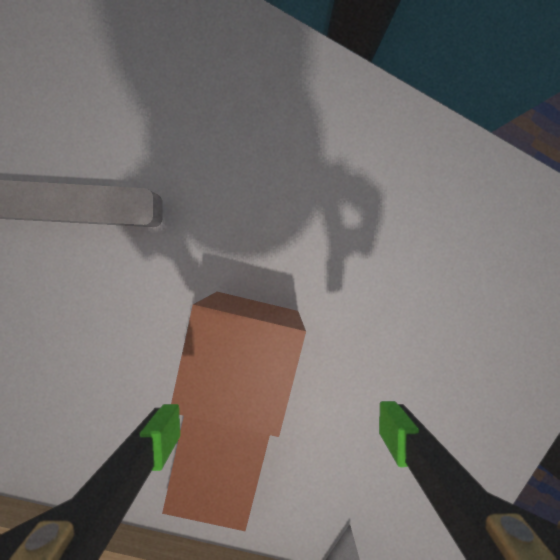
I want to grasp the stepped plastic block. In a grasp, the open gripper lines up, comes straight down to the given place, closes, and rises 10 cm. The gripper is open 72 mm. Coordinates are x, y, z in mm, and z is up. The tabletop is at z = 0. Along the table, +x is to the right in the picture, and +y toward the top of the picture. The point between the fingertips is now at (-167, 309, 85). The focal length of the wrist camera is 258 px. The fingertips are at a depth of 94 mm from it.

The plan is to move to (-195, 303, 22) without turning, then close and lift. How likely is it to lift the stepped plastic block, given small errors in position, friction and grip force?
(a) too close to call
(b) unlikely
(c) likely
a

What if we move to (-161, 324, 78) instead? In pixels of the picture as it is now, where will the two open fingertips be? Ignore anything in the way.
(203, 372) and (389, 370)
